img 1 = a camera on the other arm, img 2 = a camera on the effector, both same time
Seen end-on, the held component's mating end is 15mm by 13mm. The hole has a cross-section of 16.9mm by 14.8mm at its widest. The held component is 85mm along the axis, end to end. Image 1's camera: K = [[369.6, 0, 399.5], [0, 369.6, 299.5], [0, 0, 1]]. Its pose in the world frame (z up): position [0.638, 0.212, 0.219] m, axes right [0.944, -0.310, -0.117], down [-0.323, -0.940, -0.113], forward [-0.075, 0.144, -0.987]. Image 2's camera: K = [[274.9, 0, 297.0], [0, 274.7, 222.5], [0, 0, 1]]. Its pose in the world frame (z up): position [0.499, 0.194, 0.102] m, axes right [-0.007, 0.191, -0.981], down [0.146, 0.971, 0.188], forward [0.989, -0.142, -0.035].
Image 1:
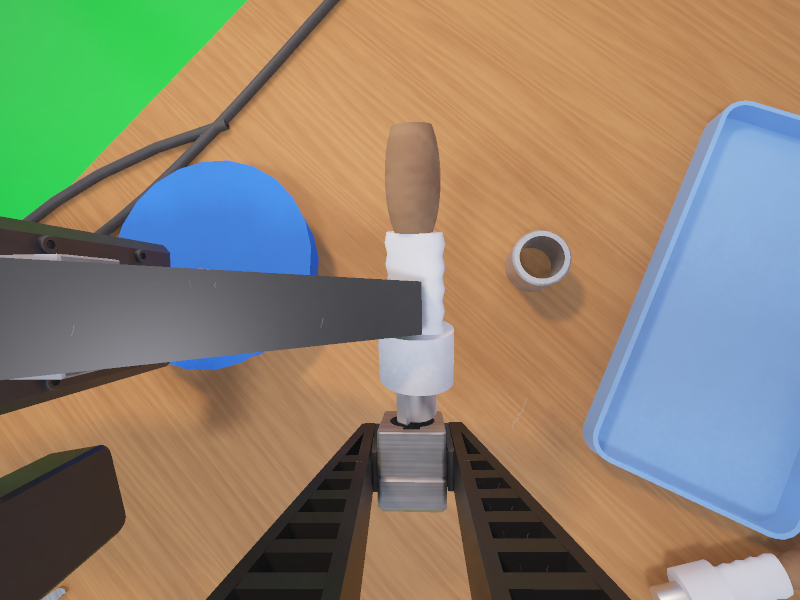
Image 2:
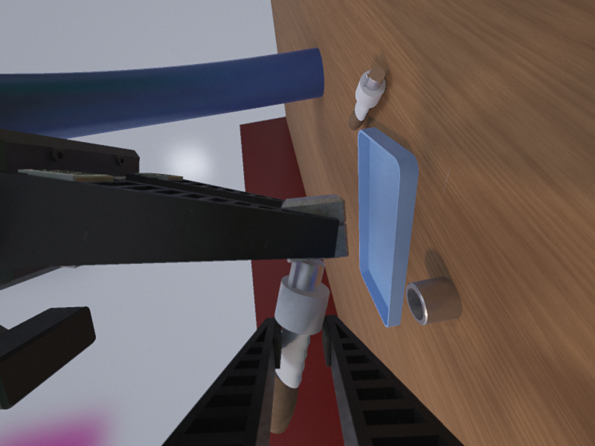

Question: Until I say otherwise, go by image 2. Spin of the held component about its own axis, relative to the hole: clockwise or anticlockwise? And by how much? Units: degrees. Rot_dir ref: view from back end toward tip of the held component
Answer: clockwise, 31.8 degrees
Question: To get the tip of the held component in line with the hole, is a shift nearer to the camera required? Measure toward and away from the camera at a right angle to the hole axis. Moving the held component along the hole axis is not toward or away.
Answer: yes
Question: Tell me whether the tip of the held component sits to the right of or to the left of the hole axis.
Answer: left
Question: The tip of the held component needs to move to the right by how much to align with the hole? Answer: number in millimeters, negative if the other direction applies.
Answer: 3
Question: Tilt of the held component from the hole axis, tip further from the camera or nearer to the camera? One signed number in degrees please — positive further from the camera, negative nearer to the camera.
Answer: 0.6
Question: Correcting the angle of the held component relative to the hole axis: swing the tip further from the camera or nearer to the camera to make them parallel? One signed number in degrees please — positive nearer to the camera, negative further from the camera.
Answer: 0.6
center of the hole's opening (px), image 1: x=412, y=420
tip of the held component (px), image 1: x=416, y=411
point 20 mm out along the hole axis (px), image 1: x=411, y=359
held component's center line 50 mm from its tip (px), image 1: x=414, y=258
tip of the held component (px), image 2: x=310, y=260
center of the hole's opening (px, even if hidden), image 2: x=316, y=252
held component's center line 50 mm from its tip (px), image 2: x=289, y=360
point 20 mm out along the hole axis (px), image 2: x=320, y=295
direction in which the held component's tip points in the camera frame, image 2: [0.19, -0.97, -0.16]
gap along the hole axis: 4 mm
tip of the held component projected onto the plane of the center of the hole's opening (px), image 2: x=310, y=252
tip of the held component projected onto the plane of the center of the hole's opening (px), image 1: x=416, y=423
